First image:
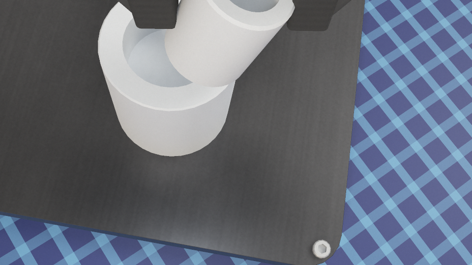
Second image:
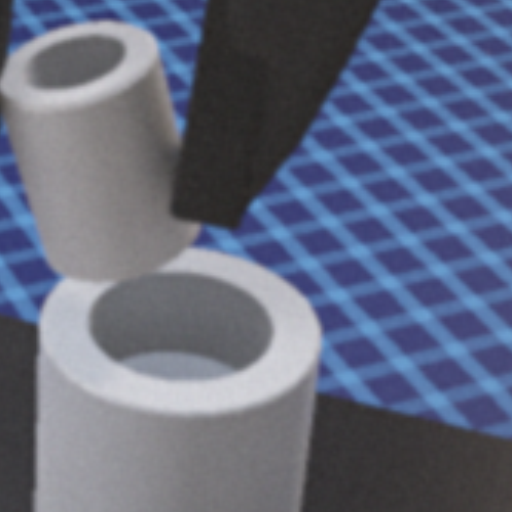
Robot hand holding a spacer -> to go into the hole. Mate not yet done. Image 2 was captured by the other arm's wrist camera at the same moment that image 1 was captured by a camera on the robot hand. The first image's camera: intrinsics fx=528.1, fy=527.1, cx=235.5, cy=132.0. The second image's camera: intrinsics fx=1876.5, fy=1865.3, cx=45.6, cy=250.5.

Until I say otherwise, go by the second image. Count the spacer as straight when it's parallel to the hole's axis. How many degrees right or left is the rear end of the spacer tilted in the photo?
15° left.
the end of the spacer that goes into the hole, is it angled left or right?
right
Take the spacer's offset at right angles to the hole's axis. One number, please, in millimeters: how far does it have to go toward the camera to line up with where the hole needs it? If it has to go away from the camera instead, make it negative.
+5.8 mm
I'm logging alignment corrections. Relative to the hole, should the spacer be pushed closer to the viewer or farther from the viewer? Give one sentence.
It should be pushed closer to the viewer.
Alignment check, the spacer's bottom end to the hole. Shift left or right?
Right
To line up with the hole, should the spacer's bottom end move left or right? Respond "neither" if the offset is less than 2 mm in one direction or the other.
Right
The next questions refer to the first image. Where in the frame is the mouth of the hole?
[170, 43]
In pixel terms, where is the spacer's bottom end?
[207, 47]
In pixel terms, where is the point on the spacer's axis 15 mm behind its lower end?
[231, 9]
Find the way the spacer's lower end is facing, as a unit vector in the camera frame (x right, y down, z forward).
[-0.36, 0.34, 0.87]
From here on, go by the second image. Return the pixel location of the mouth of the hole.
[180, 324]
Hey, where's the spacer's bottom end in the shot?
[122, 235]
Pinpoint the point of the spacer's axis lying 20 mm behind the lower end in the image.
[82, 91]
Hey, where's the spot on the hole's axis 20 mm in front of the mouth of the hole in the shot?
[191, 181]
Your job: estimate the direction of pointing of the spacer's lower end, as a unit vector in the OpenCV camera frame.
[0.25, 0.80, 0.54]
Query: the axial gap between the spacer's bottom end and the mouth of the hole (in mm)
8.3 mm
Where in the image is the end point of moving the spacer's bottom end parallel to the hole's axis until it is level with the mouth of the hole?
[119, 291]
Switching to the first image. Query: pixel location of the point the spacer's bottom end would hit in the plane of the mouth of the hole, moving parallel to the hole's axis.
[205, 64]
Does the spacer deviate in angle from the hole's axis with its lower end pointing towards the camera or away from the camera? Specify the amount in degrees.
Towards, 2°
